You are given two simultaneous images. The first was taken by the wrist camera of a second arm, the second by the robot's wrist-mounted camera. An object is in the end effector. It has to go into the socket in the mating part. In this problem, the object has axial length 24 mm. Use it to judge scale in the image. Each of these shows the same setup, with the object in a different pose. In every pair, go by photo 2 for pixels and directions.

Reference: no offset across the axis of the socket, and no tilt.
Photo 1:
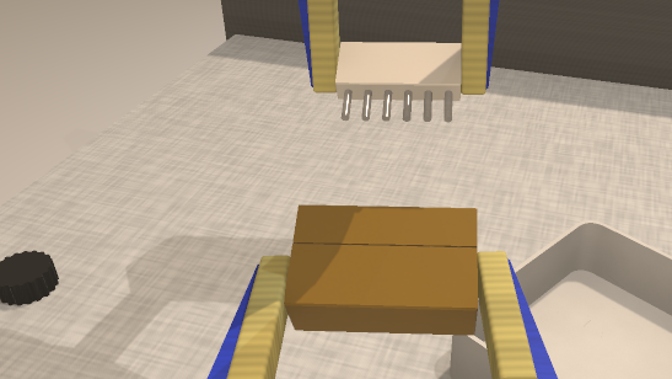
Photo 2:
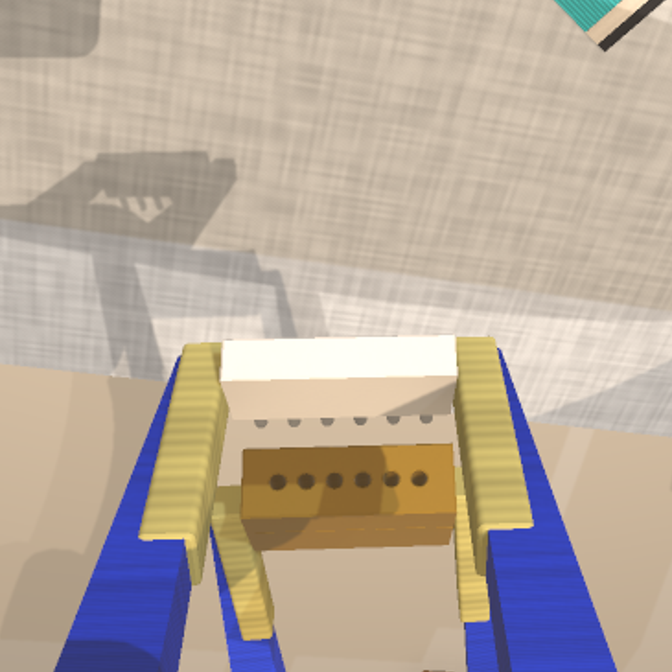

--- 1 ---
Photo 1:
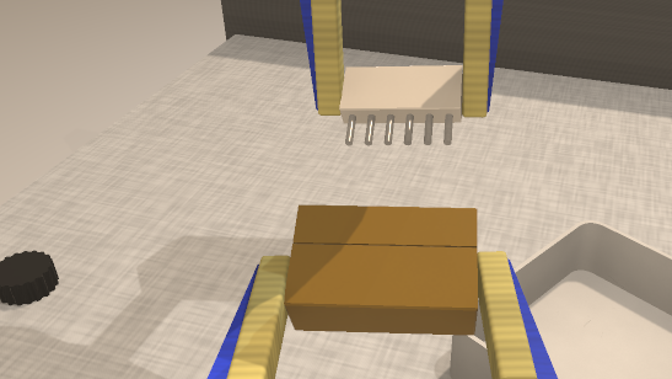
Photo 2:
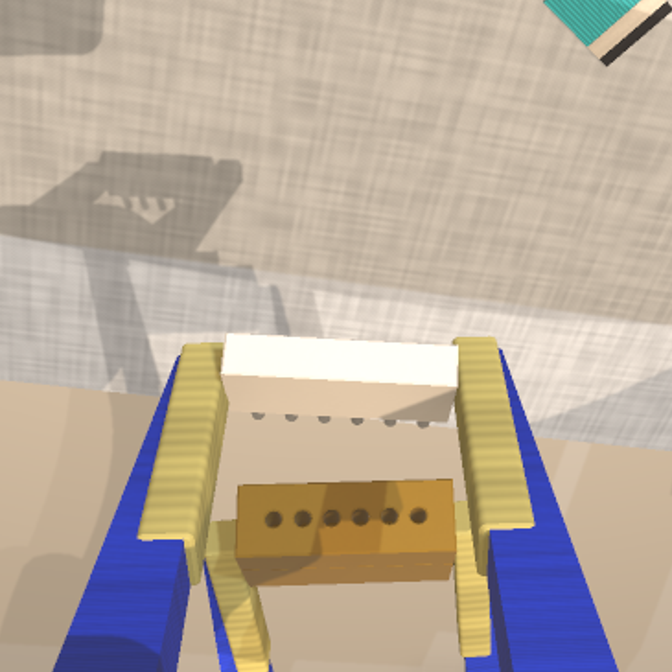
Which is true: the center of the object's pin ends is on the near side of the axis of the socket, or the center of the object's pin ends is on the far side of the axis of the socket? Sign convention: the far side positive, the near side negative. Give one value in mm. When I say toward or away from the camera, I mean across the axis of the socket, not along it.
7.5
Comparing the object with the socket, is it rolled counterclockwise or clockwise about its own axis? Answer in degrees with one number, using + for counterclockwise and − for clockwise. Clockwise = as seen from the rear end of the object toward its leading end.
-4
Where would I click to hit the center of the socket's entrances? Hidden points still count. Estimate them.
(345, 516)
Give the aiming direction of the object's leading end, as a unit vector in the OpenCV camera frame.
[-0.06, 0.42, 0.90]

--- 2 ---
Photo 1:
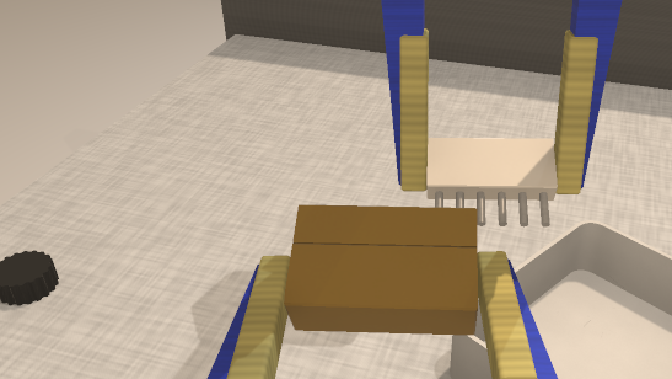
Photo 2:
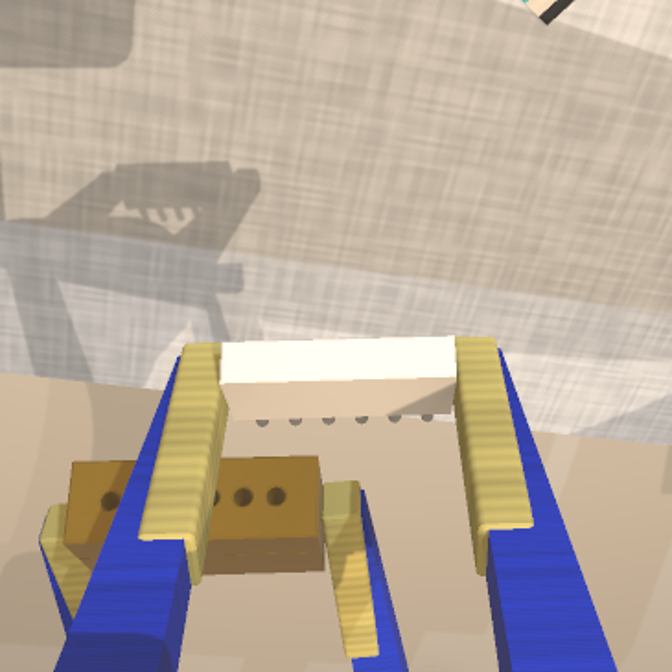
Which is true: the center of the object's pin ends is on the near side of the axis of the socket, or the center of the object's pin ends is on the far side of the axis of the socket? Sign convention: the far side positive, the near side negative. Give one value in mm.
3.1
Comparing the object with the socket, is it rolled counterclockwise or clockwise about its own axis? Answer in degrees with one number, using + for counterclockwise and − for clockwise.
0
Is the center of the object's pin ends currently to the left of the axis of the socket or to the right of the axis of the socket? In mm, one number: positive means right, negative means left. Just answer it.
25.6
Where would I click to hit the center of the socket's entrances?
(193, 498)
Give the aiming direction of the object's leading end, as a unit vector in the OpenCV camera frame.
[-0.02, 0.43, 0.90]

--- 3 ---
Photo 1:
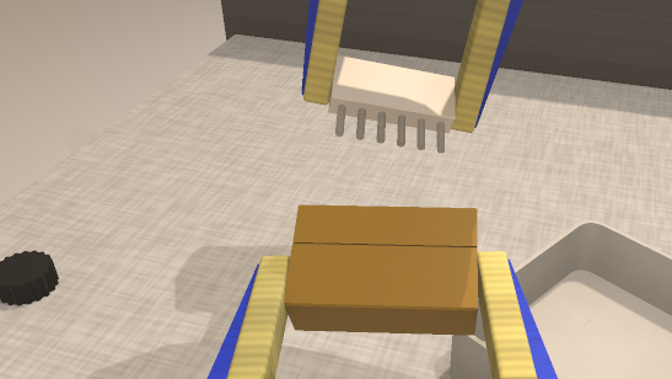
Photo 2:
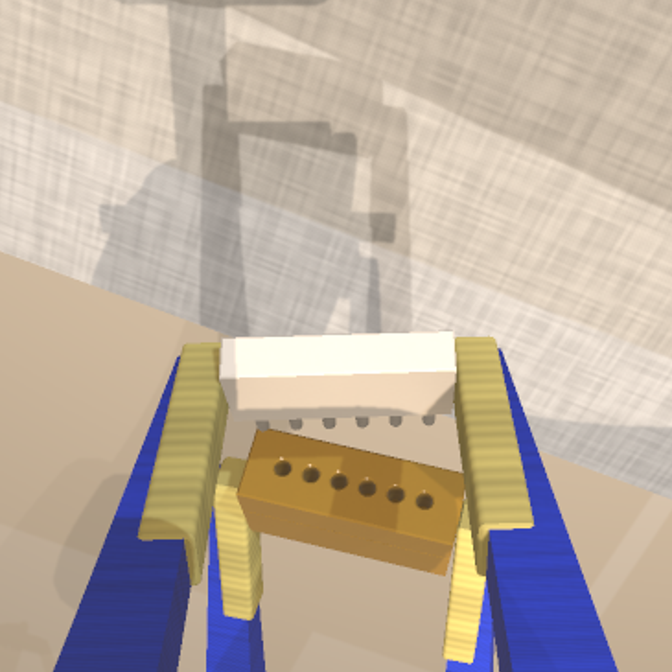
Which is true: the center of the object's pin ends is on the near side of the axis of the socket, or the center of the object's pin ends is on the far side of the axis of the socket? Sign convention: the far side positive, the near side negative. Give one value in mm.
2.2
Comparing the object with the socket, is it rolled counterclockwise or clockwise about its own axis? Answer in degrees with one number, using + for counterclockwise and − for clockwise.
15
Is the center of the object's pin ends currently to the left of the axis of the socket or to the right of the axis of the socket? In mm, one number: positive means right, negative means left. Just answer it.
-0.4
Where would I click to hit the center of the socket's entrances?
(353, 483)
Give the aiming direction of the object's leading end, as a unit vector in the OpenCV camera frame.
[-0.01, 0.48, 0.88]
